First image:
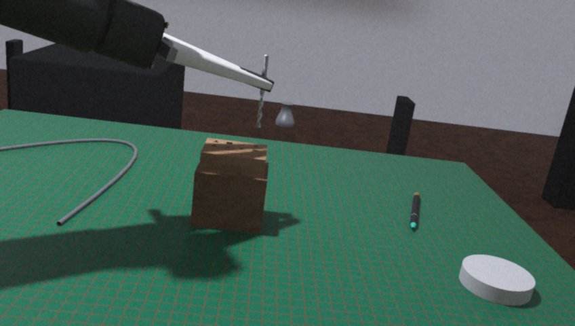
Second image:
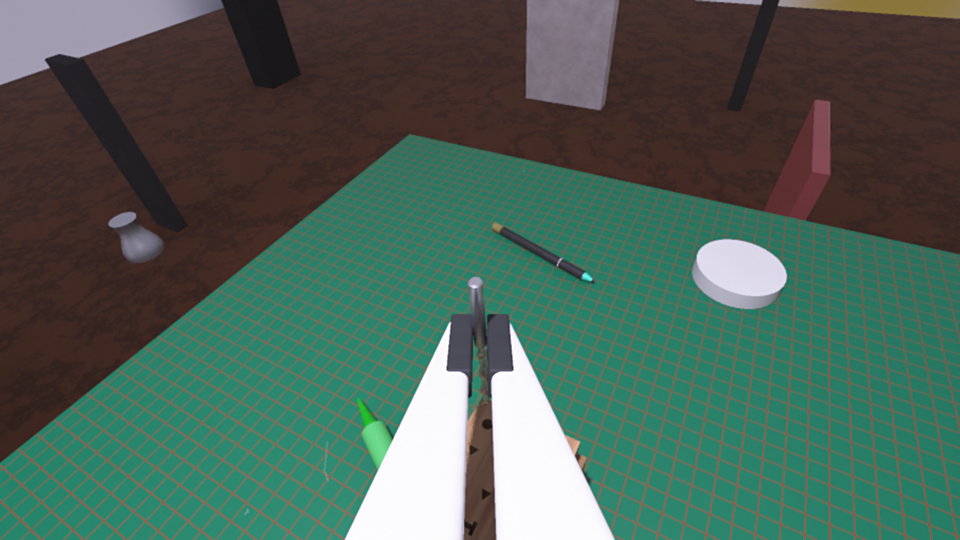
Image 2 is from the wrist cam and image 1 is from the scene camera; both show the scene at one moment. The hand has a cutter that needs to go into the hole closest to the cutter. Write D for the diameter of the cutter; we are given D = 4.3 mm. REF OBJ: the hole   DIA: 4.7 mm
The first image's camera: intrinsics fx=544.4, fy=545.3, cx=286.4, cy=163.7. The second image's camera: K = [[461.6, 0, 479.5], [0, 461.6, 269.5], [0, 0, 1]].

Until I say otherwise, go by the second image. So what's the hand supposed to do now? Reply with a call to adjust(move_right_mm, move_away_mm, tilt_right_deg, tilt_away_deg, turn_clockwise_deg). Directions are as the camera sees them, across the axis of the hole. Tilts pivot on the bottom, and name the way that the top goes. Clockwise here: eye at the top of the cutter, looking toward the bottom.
adjust(0.0, 0.2, 0, 0, 0)
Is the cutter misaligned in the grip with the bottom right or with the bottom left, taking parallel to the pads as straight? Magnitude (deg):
3 deg right
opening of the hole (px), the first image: (256, 146)
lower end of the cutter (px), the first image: (258, 127)
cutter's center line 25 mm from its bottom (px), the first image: (261, 100)
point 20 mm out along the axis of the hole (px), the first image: (258, 125)
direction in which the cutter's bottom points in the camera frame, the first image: [-0.13, 0.94, 0.32]
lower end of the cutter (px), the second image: (485, 401)
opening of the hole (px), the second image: (487, 424)
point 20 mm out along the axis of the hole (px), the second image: (485, 398)
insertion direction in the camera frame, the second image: [0.05, 0.72, 0.69]
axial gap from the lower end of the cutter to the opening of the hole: 18 mm
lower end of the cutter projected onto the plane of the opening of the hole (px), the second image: (487, 424)
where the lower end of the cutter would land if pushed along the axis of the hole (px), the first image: (255, 146)
